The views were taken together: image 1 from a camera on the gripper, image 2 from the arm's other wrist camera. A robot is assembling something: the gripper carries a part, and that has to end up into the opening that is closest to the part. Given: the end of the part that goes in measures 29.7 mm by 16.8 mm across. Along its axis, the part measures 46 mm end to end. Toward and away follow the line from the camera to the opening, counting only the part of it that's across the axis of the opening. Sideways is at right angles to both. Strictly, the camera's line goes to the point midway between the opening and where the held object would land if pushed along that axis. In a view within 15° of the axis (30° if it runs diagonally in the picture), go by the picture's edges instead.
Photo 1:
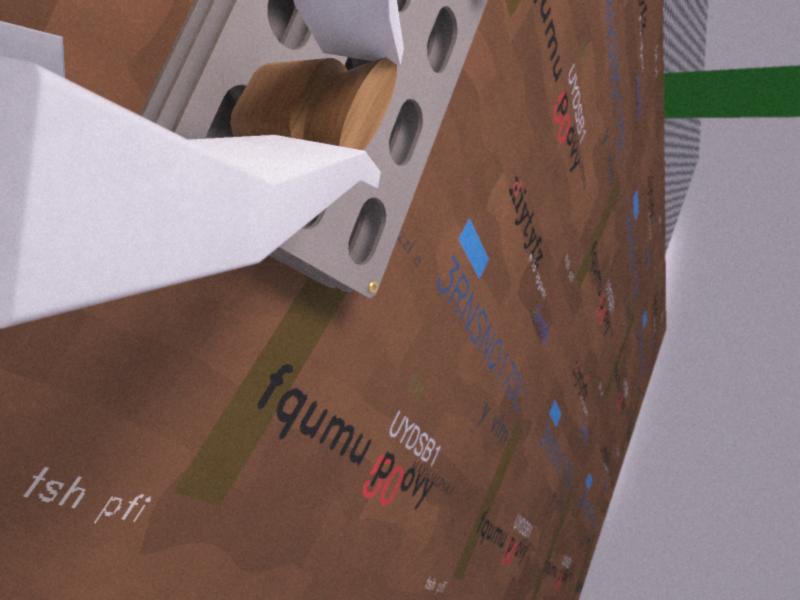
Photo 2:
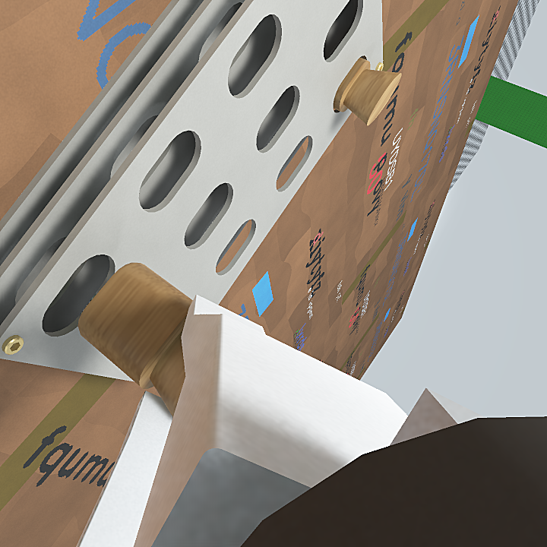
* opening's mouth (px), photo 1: [239, 133]
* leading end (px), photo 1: [261, 108]
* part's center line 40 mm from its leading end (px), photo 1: [353, 108]
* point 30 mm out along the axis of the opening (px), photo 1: [298, 133]
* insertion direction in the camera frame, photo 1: [-0.79, -0.20, 0.58]
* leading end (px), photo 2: [112, 298]
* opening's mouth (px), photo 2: [80, 295]
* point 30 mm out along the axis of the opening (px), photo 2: [143, 343]
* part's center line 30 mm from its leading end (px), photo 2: [178, 351]
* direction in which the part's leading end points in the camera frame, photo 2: [-0.78, -0.52, 0.35]
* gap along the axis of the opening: 14 mm
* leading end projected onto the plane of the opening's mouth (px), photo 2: [84, 277]
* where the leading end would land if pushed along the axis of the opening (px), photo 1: [236, 109]

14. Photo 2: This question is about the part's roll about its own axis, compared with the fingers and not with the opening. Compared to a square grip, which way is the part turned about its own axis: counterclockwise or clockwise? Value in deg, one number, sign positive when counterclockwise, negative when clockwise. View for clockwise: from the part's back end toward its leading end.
-21

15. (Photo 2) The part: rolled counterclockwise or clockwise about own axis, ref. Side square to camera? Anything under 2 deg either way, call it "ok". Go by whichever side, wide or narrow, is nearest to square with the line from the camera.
counterclockwise

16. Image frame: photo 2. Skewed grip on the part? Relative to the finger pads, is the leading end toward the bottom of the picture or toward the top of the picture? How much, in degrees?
up, 1 deg

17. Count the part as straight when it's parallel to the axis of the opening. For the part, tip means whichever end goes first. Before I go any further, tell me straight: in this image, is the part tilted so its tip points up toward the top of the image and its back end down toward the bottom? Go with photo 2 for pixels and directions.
Yes

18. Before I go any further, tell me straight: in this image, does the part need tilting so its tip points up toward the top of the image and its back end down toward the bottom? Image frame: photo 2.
No

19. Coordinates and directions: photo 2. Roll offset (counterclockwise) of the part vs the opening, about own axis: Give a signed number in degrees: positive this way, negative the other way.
-5

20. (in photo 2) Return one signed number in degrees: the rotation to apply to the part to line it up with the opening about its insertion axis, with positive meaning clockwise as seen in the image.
-5

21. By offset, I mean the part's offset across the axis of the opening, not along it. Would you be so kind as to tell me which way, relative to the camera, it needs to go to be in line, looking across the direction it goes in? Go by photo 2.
Away from the camera

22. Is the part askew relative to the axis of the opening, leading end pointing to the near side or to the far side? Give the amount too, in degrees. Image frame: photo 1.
far side, 1 deg

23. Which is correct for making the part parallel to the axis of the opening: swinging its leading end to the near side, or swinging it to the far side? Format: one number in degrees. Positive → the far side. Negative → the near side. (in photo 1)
-1
